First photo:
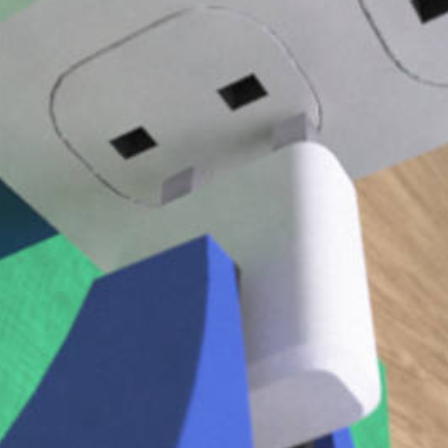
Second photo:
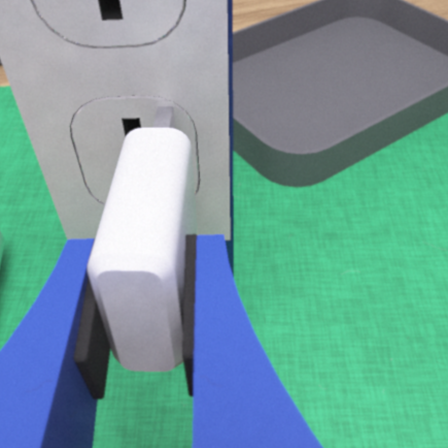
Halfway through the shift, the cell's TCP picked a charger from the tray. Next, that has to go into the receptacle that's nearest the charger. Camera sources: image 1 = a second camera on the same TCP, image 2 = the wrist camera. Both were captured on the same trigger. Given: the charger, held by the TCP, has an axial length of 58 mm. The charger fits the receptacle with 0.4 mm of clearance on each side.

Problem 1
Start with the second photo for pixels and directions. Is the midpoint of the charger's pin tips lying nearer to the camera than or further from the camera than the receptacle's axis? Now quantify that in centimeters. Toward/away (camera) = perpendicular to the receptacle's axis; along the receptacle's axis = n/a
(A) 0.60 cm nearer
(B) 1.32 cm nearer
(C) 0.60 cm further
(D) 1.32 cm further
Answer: A
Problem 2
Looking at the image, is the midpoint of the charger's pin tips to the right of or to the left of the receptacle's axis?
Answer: right
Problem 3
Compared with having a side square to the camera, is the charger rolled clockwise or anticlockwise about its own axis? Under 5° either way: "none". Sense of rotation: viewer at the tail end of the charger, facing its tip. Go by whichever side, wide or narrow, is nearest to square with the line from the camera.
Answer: anticlockwise
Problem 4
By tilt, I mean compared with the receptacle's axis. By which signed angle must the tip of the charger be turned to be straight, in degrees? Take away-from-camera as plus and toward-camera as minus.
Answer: -4°
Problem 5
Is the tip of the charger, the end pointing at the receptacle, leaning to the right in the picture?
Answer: Yes
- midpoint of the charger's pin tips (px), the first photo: (238, 153)
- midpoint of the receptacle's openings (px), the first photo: (186, 118)
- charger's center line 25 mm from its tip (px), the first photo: (235, 251)
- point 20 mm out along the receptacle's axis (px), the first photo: (173, 201)
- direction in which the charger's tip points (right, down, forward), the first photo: [-0.05, -0.68, 0.73]
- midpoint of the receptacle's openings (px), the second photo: (138, 160)
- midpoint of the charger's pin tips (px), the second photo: (170, 150)
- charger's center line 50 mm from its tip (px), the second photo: (145, 292)
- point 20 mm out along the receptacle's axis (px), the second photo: (131, 211)
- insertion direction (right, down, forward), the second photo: [-0.02, -0.74, 0.68]
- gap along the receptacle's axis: 0.12 cm
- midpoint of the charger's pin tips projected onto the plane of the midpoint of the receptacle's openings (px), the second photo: (170, 147)
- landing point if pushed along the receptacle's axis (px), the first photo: (239, 148)
